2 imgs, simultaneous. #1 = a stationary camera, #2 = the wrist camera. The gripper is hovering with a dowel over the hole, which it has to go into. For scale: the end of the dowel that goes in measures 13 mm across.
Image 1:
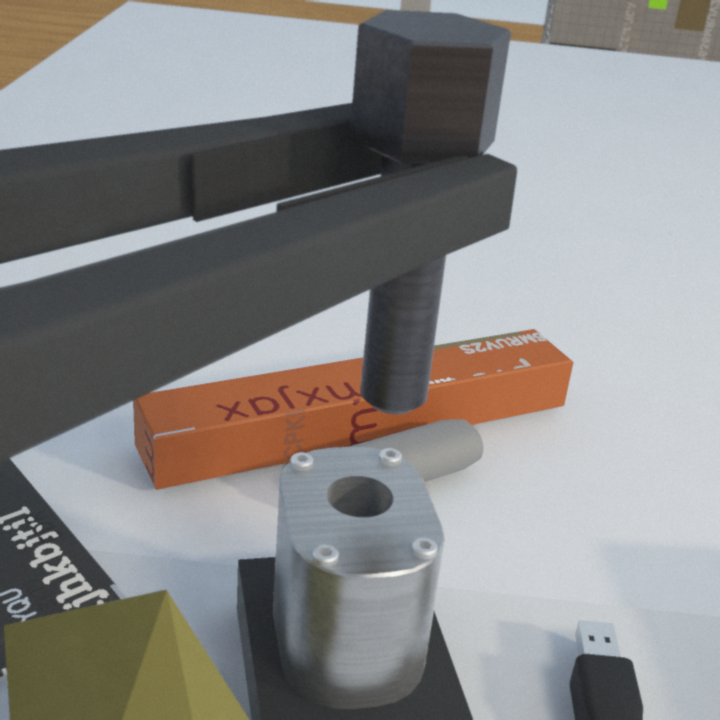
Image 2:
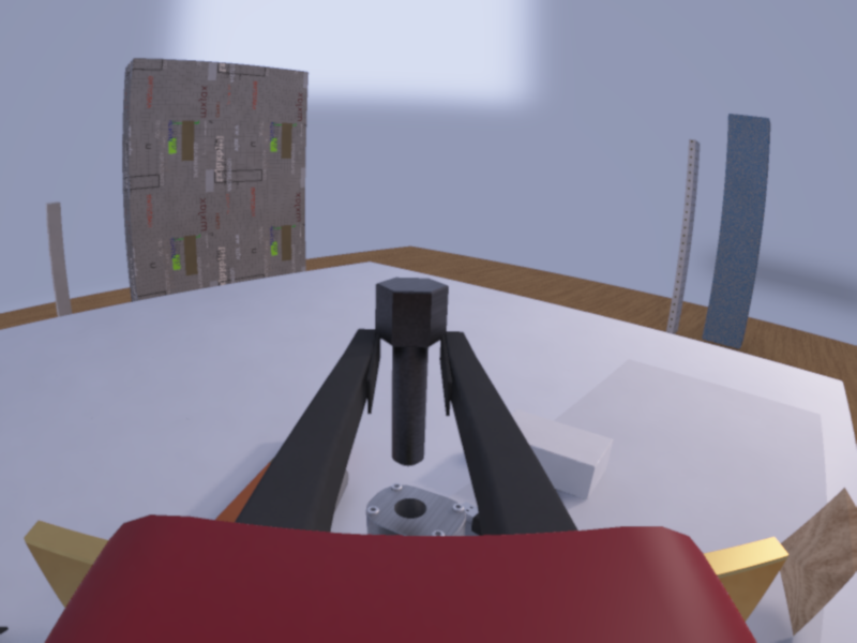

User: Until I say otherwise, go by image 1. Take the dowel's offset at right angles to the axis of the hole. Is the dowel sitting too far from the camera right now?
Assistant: Yes

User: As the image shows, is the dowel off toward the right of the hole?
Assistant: Yes

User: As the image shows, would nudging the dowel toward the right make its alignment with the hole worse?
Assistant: Yes
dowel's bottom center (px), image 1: (392, 401)
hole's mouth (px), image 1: (360, 496)
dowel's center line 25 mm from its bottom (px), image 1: (406, 285)
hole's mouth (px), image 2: (410, 508)
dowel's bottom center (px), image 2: (407, 460)
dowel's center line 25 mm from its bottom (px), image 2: (409, 404)
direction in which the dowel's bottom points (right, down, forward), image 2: [-0.04, 0.95, 0.30]
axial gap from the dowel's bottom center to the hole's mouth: 18.8 mm
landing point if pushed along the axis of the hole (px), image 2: (407, 496)
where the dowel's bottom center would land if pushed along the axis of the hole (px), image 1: (383, 479)
